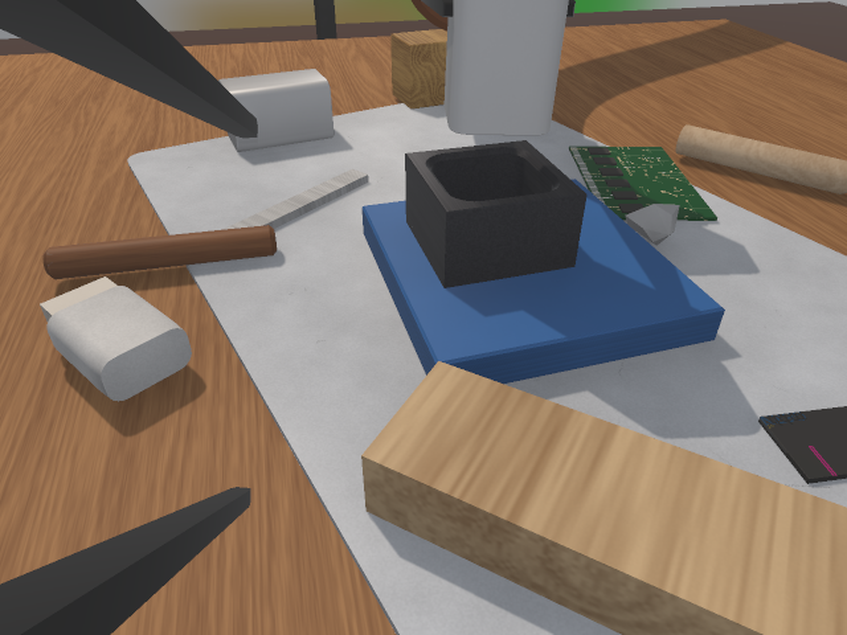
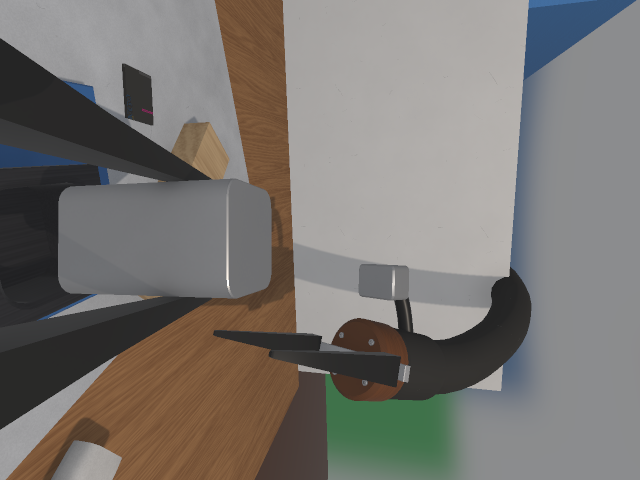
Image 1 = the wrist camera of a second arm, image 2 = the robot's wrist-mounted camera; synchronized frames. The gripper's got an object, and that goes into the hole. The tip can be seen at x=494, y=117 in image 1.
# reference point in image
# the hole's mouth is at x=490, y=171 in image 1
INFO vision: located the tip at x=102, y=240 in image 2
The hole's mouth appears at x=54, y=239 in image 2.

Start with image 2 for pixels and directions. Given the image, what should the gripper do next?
Turn the object 14° anticlockwise, as seen from its back end. Then slide it straight in.
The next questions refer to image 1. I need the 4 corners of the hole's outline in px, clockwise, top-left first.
x=425, y=157, x=518, y=147, x=562, y=187, x=458, y=201
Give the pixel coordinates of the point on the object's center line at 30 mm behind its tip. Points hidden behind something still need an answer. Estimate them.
x=503, y=25
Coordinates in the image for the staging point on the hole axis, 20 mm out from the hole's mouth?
x=494, y=118
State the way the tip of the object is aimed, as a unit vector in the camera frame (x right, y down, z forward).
[-0.03, 0.81, 0.59]
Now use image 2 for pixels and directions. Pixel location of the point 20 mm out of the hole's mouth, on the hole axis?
x=101, y=240
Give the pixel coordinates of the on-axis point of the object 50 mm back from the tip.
x=235, y=238
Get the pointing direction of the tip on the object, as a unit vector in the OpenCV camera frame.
[-0.97, 0.01, 0.23]
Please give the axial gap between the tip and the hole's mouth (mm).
20 mm
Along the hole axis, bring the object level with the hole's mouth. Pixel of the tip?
x=54, y=239
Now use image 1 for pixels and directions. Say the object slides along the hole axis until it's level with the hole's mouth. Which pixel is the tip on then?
x=491, y=171
